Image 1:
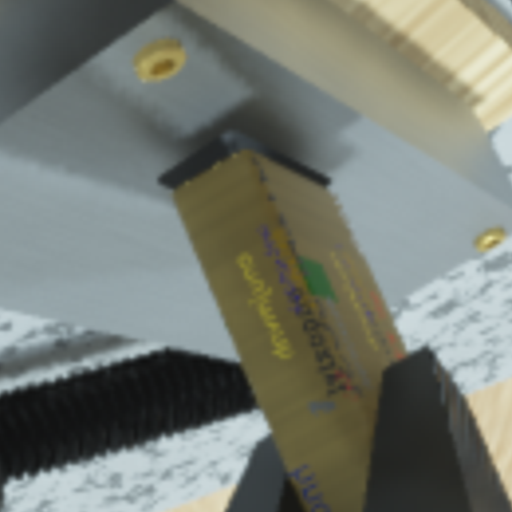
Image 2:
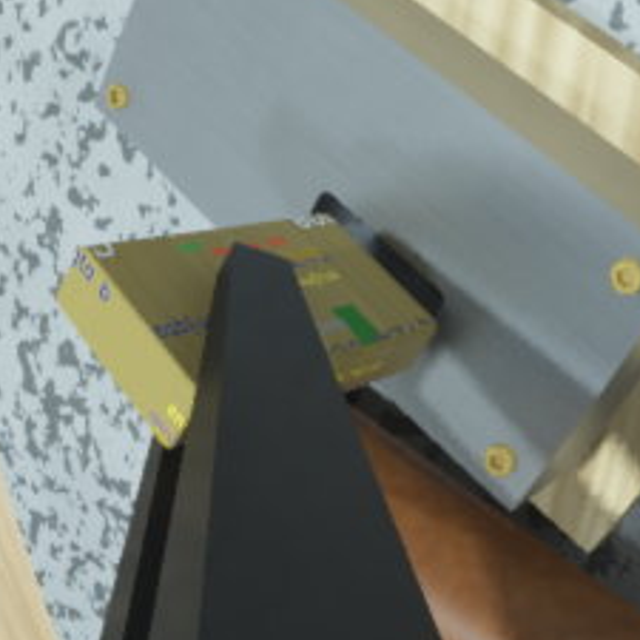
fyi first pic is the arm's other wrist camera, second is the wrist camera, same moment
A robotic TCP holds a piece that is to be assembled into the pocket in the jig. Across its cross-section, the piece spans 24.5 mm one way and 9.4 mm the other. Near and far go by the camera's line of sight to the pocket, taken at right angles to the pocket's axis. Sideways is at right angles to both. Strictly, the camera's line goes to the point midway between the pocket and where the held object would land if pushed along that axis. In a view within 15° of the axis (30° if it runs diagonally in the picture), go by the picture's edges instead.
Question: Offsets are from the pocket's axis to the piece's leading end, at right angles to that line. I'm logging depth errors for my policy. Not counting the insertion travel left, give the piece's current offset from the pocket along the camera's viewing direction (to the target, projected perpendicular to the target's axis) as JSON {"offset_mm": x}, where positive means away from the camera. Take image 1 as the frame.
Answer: {"offset_mm": -3.1}

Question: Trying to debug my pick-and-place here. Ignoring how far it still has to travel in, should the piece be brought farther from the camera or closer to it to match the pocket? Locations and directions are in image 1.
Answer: Farther

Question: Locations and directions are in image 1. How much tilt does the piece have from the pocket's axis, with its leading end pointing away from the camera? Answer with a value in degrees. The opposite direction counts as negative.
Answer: -3

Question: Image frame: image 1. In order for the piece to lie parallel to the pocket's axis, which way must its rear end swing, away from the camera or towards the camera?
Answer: Towards

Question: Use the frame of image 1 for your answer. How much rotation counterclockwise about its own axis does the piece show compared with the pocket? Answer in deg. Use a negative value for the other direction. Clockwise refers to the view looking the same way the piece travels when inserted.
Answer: -2

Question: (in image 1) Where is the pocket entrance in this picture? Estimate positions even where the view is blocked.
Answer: (249, 181)

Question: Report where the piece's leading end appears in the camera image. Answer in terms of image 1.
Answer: (257, 193)

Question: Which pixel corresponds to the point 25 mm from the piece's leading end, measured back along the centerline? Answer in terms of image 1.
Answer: (353, 411)

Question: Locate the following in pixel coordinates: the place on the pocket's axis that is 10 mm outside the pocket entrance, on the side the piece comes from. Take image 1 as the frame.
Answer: (286, 261)

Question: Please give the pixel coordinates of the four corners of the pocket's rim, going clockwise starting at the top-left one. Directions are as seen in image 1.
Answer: (151, 181), (231, 128), (337, 181), (264, 226)

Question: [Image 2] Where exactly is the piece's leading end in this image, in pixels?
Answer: (365, 290)

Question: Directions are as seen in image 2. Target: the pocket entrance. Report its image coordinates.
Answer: (368, 267)

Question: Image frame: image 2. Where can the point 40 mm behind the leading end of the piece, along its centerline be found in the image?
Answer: (147, 339)

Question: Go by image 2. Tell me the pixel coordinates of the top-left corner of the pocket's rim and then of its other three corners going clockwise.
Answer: (323, 186), (447, 296), (414, 350), (296, 240)

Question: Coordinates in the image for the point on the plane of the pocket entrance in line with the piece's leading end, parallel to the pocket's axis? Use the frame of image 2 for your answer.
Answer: (378, 286)

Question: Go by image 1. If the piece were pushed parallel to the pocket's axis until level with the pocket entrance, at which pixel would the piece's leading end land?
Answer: (246, 169)
